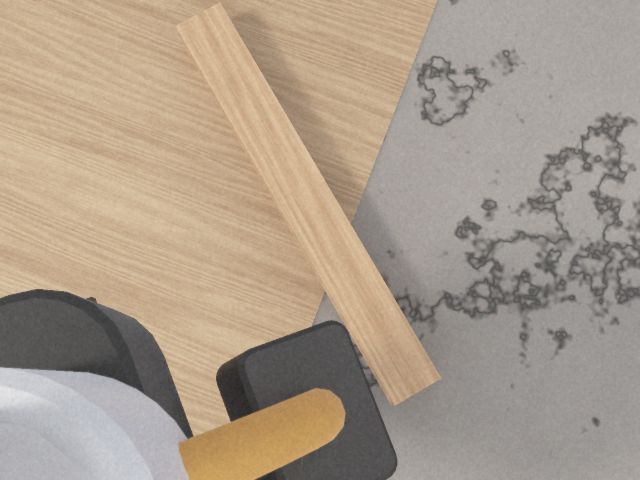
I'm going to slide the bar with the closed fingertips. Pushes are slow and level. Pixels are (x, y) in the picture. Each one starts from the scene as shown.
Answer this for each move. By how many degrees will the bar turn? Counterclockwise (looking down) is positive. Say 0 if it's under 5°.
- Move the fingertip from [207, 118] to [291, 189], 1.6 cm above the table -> -8
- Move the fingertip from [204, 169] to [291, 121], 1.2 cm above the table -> -17
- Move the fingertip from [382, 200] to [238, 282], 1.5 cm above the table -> -32
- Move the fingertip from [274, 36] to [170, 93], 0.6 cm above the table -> 22
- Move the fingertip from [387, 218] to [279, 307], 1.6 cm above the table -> -27
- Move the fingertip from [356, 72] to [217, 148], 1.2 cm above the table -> 22
